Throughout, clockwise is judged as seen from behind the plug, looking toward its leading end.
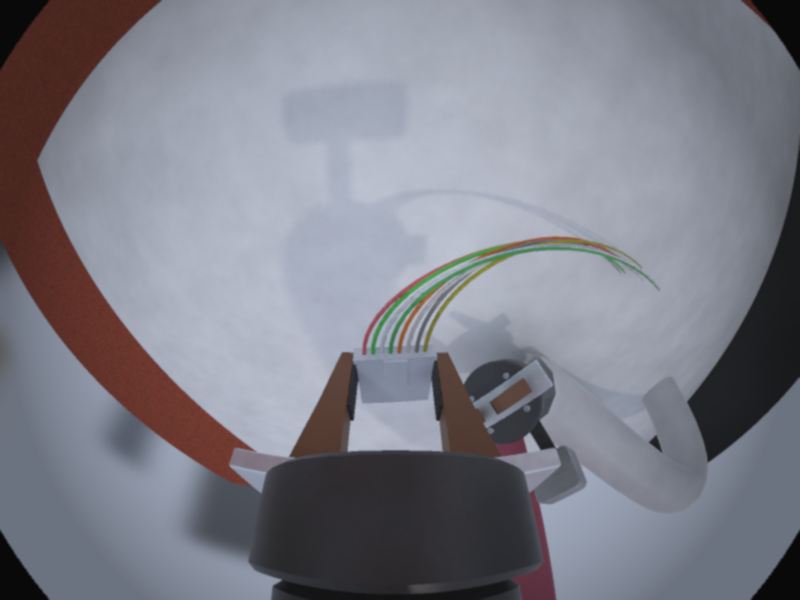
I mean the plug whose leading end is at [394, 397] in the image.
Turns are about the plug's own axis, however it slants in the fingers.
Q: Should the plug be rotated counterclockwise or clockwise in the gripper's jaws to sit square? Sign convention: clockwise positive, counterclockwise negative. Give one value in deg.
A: 4
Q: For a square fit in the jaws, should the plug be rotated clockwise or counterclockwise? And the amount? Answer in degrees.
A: clockwise, 4 degrees
